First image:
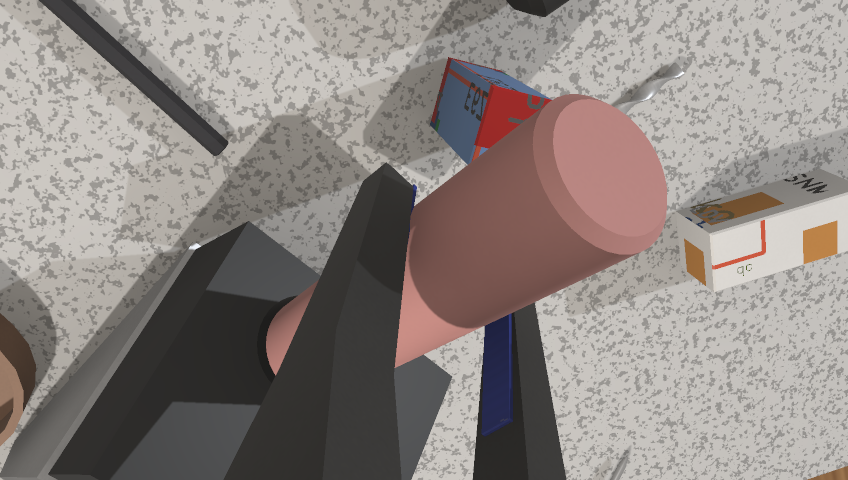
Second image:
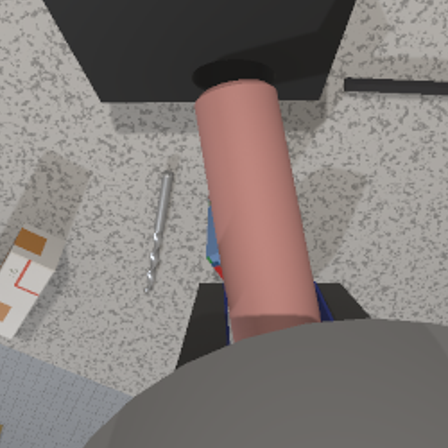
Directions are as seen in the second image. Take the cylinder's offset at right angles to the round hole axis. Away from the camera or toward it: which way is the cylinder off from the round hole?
toward
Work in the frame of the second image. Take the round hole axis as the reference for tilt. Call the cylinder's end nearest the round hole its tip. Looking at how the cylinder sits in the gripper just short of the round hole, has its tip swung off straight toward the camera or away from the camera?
Its tip has swung 3° toward the camera.
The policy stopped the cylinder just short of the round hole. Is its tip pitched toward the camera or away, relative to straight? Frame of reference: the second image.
Its tip is pitched toward the camera.
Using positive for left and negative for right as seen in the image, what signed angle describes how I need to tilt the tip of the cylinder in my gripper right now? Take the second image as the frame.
-9°
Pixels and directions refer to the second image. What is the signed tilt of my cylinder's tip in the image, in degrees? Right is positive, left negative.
-9°
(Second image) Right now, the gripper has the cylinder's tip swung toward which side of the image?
Left
